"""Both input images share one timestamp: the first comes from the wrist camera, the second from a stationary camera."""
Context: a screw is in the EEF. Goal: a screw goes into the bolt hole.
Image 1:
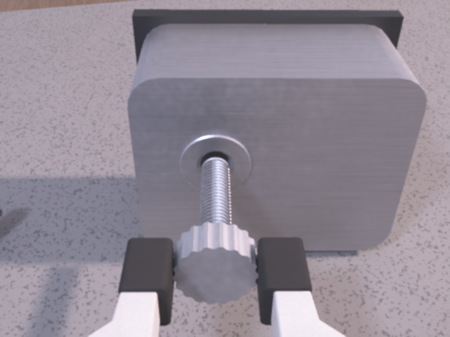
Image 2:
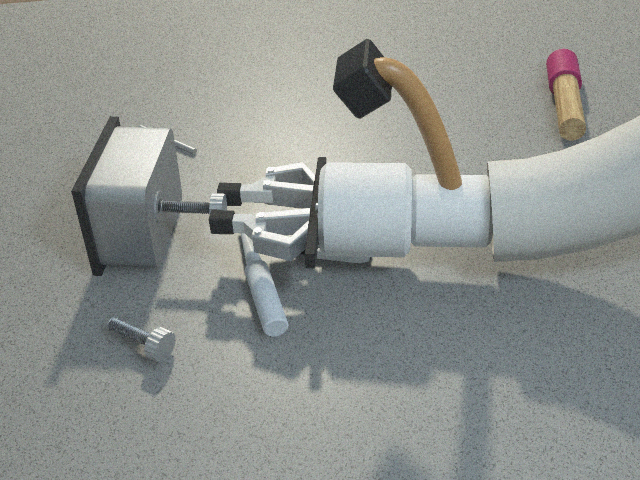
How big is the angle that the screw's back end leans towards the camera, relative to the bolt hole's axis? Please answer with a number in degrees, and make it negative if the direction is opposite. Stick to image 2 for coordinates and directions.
0
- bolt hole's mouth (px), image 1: (215, 165)
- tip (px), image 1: (215, 167)
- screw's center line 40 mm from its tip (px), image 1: (215, 276)
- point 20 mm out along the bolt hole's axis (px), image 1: (215, 212)
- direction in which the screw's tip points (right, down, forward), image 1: [-0.02, -0.60, 0.80]
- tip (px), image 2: (162, 206)
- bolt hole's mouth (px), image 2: (160, 206)
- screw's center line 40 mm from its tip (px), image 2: (223, 208)
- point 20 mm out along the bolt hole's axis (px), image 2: (190, 207)
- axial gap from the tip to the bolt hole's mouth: 1.4 mm
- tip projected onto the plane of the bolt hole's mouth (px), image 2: (160, 206)
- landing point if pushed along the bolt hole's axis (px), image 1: (215, 164)
